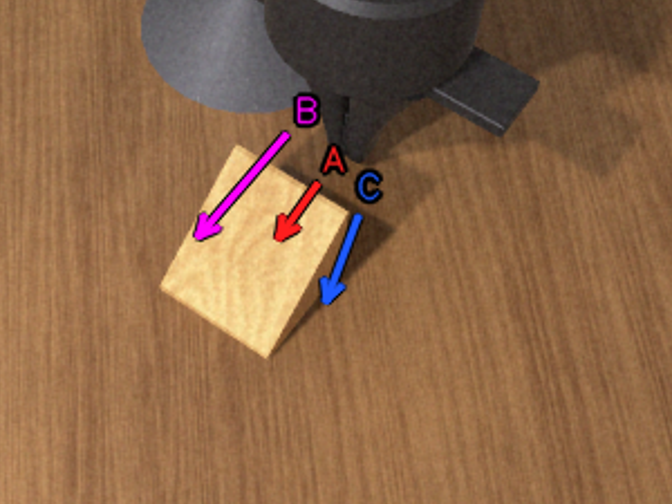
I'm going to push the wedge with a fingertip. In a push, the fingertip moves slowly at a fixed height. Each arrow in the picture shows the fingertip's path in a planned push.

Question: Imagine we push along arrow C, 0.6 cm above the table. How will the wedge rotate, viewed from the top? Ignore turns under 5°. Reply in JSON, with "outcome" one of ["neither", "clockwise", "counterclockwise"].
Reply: {"outcome": "clockwise"}
